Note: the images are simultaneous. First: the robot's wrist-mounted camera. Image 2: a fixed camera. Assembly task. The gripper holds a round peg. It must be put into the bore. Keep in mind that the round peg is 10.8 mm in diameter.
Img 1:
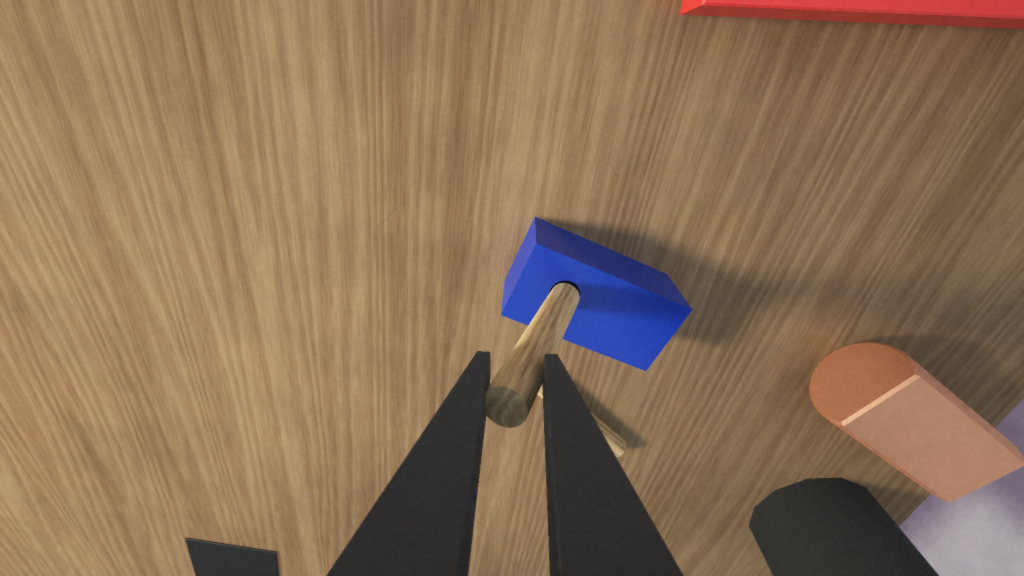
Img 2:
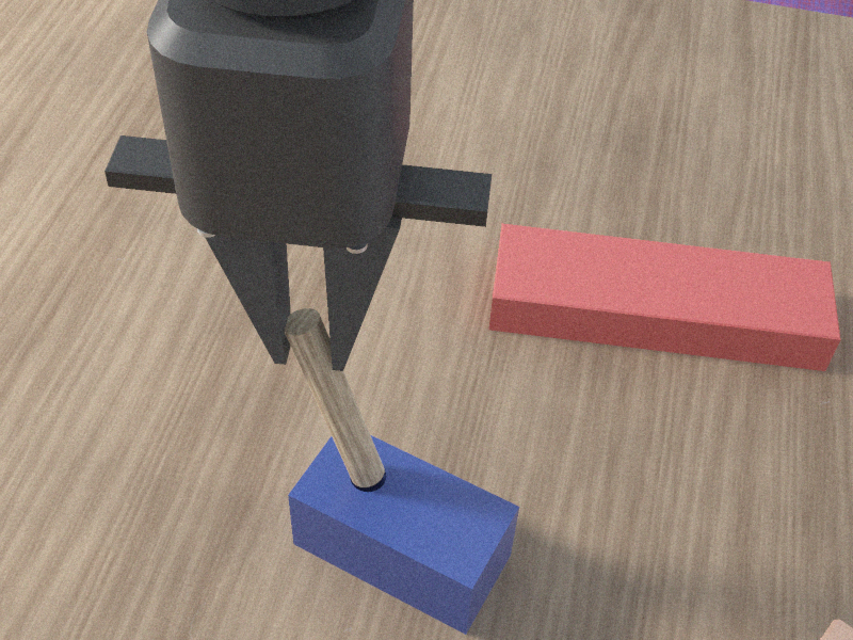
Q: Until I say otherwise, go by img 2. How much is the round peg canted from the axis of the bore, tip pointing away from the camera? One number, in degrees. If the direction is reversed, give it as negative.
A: -8
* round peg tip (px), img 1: (564, 296)
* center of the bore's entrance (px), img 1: (564, 294)
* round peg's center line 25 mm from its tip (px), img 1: (548, 326)
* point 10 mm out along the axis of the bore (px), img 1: (566, 307)
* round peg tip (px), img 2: (367, 473)
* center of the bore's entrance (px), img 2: (368, 476)
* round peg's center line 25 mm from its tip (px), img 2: (344, 421)
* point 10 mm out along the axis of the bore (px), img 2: (367, 458)
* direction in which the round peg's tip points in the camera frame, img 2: [0.24, 0.72, 0.65]
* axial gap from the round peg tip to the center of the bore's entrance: 1.8 mm
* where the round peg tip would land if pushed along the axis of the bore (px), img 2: (367, 476)
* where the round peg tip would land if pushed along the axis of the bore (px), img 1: (564, 294)
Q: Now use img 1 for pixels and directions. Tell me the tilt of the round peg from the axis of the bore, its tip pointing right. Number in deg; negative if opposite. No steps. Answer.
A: 15
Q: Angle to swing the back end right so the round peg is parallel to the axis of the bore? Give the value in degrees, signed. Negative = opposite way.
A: 15
